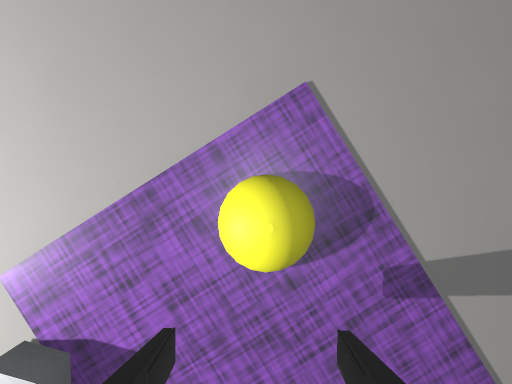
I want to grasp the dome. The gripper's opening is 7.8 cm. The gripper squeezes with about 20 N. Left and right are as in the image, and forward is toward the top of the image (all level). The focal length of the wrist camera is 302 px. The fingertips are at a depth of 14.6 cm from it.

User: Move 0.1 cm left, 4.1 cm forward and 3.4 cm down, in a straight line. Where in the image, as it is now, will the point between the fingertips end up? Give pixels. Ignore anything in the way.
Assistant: (254, 248)

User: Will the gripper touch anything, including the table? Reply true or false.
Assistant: false

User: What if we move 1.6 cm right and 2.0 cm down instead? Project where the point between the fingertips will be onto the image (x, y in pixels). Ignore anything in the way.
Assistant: (284, 326)

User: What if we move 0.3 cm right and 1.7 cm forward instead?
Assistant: (262, 310)
